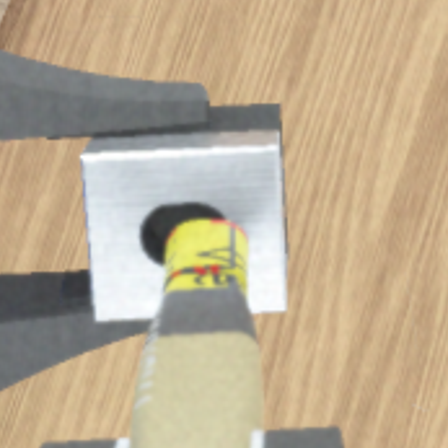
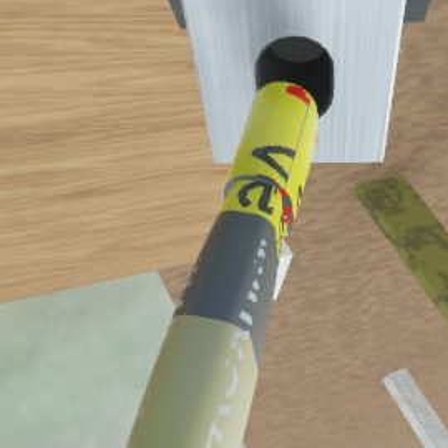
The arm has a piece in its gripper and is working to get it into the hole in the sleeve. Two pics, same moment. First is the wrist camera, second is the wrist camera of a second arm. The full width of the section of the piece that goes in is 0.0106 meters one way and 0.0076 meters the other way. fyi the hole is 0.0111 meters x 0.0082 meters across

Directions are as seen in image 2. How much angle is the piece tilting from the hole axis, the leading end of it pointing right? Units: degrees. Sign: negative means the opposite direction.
10
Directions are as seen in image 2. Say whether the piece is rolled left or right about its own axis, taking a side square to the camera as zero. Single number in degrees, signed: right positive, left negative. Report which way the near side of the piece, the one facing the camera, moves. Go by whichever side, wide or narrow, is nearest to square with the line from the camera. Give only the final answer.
-16
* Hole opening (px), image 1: [184, 235]
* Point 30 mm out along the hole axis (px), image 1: [165, 305]
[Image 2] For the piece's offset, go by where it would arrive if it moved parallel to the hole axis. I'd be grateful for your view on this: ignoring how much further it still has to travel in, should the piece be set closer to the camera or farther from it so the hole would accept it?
closer
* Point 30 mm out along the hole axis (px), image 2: [281, 312]
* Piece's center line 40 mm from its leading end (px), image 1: [199, 408]
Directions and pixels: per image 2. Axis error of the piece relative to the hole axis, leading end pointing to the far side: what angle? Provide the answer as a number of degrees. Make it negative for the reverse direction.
-2
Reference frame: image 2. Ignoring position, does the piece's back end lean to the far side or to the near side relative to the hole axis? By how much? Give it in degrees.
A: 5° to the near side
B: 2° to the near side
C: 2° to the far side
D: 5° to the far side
C
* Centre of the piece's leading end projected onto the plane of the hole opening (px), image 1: [209, 241]
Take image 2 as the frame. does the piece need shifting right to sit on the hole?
yes
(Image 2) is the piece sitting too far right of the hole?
no
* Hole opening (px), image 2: [294, 83]
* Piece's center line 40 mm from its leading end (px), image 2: [190, 436]
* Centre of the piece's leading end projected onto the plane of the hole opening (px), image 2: [287, 106]
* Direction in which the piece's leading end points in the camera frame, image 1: [-0.08, -0.40, 0.91]
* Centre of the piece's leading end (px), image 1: [208, 245]
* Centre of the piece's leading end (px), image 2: [286, 117]
